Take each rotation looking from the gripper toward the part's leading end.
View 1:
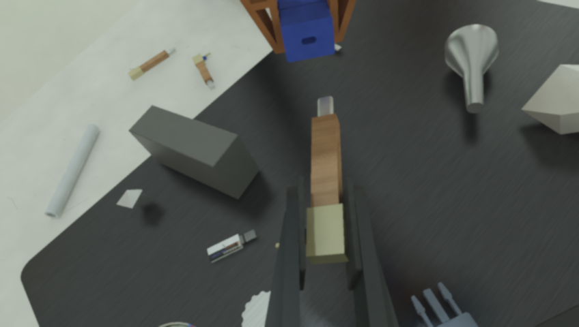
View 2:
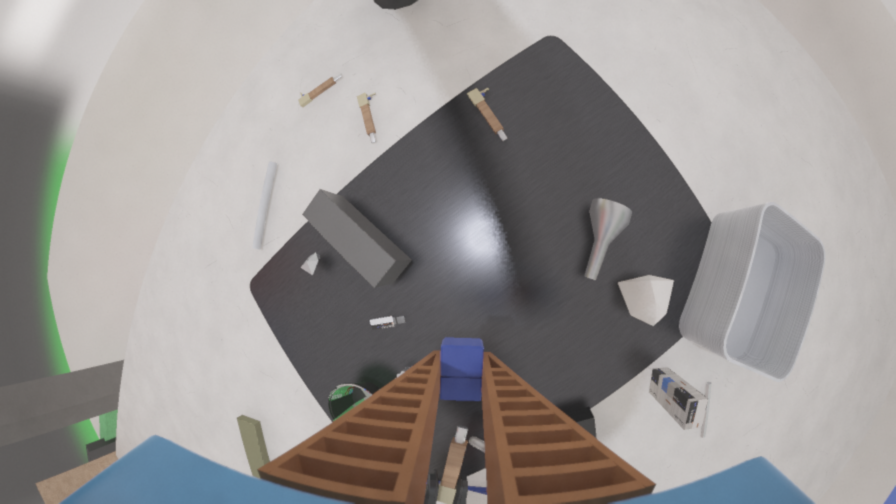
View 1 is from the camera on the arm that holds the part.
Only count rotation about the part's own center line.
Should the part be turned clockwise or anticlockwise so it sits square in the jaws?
clockwise
